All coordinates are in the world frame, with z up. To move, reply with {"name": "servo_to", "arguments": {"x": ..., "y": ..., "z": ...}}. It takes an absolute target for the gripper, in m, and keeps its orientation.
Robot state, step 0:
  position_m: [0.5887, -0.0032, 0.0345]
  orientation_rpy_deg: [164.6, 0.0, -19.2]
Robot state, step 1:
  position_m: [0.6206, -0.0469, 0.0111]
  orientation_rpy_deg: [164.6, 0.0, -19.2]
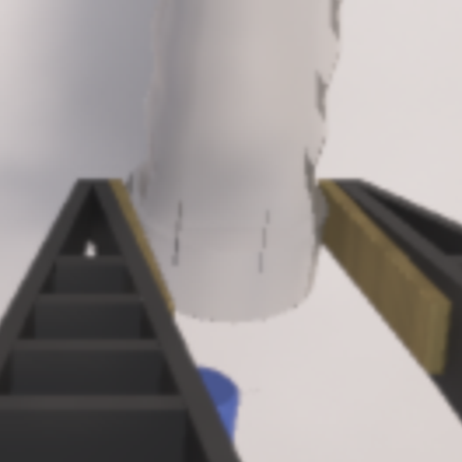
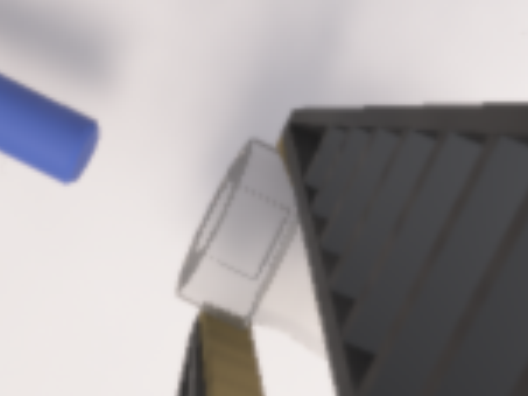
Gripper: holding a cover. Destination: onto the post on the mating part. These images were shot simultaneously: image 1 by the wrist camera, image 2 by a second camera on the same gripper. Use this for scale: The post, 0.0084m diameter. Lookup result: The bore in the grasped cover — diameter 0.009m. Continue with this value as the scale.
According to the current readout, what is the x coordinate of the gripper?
0.6206

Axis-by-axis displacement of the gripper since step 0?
[0.0319, -0.0437, -0.0234]

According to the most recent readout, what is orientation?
[164.6, 0.0, -19.2]
